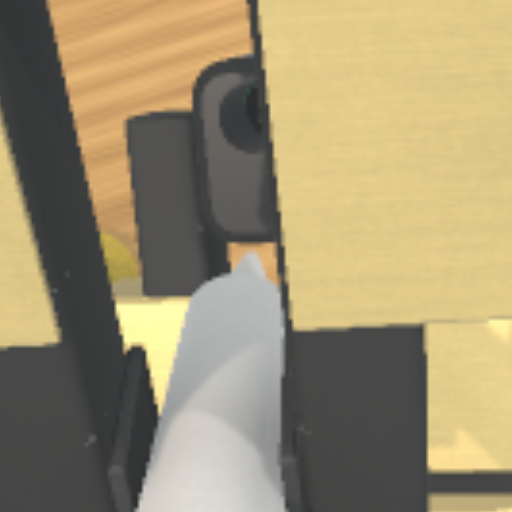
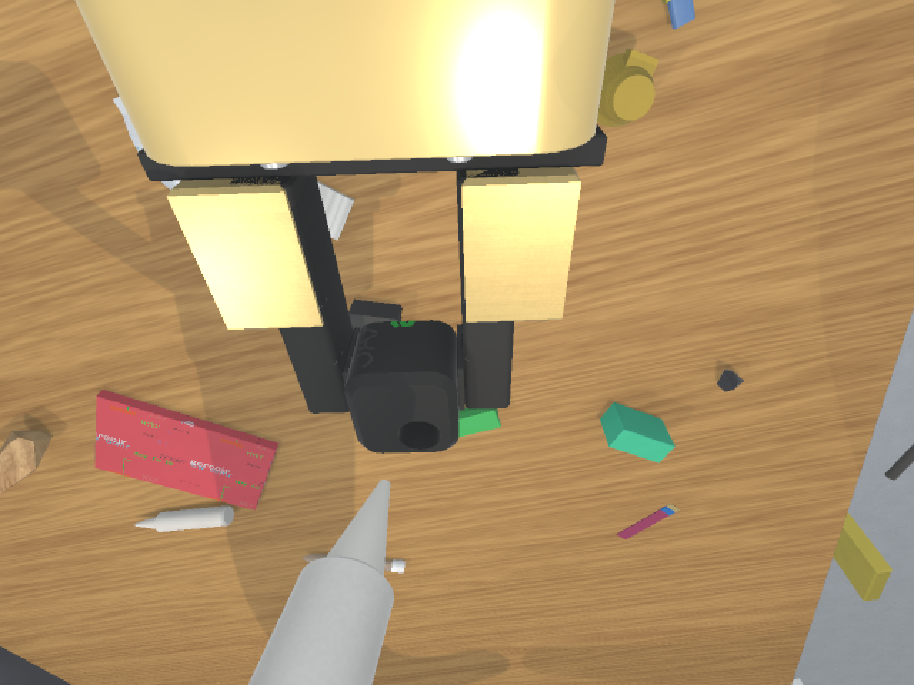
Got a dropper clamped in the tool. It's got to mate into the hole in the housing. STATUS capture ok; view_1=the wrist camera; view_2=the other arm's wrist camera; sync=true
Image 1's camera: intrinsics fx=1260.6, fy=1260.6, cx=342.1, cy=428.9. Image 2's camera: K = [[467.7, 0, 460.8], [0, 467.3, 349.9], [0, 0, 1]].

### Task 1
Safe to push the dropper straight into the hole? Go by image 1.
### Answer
Not yet. Tilt the dropper's back end 8° left and 11° toward the top of the picture, pivoting on its tip. Shift the dropper 5 mm left and 18 mm toward the top of the picture. Then guide it straight in.
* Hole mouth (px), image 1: [252, 117]
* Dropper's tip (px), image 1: [251, 258]
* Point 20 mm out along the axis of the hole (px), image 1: [226, 130]
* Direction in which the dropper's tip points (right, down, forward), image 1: [0.00, -0.51, 0.86]
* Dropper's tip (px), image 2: [385, 483]
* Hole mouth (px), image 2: [419, 435]
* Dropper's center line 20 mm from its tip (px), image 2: [353, 570]
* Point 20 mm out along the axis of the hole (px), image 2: [414, 501]
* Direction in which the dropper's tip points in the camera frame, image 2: [0.12, -0.48, 0.87]
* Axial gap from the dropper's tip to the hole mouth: 27 mm
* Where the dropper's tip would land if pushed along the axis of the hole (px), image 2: [397, 388]
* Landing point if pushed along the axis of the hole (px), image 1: [283, 226]
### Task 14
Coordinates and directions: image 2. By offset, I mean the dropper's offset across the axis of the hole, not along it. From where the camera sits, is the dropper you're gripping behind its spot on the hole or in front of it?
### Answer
In front
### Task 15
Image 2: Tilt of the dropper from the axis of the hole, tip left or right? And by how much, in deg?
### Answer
Right, 9°
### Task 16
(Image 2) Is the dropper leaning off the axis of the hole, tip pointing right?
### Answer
Yes
